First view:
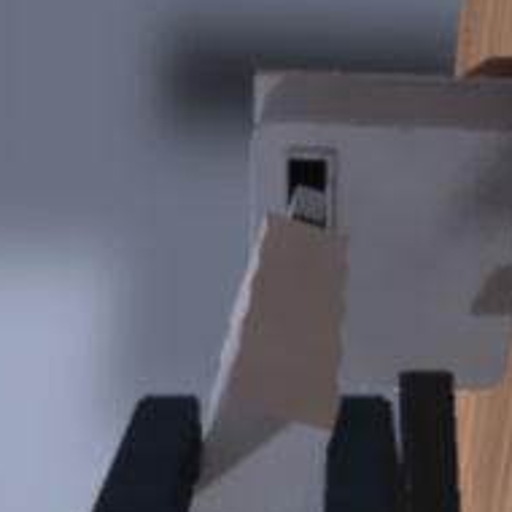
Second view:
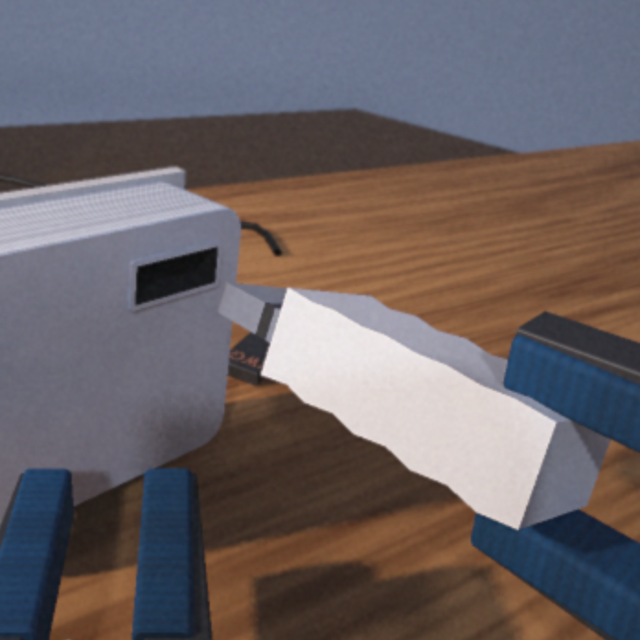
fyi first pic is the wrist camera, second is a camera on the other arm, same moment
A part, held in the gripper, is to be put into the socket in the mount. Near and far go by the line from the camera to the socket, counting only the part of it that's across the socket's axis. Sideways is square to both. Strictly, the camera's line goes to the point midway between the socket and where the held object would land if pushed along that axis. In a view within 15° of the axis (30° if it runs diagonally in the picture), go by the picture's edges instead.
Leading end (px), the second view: (254, 299)

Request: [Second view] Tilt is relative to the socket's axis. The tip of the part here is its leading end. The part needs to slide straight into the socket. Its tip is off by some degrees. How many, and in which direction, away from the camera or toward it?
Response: 2.0 degrees, away from the camera.

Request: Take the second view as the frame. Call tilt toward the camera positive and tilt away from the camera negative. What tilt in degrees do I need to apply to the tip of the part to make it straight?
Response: +2.0°
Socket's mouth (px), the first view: (306, 203)
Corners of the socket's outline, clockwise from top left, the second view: (136, 266), (218, 246), (215, 282), (134, 305)

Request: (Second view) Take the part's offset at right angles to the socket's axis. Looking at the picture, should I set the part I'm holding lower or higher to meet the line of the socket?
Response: lower
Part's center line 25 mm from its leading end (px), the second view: (336, 342)
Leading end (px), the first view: (297, 227)
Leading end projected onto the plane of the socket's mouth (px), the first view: (304, 184)
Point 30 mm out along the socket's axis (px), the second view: (262, 321)
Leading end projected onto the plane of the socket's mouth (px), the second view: (195, 267)
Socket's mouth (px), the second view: (178, 274)
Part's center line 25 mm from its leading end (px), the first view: (287, 291)
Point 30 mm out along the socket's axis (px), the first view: (298, 267)

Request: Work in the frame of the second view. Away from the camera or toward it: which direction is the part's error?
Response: Away from the camera.

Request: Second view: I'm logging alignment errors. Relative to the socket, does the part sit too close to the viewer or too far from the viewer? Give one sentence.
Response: It sits too far from the viewer.
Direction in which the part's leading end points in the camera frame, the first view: [0.04, -0.37, 0.93]

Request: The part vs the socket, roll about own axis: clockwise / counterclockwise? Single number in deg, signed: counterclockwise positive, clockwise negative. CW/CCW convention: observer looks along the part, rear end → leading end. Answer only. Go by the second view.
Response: -16.7

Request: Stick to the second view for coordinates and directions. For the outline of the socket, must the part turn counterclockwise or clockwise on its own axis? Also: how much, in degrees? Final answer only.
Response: 16.7 degrees counterclockwise

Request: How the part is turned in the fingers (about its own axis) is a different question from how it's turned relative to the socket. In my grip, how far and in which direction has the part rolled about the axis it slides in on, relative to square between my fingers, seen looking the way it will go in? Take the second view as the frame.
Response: 19.0° clockwise

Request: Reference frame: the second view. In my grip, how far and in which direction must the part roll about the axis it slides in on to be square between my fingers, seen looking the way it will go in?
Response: 19.0° counterclockwise
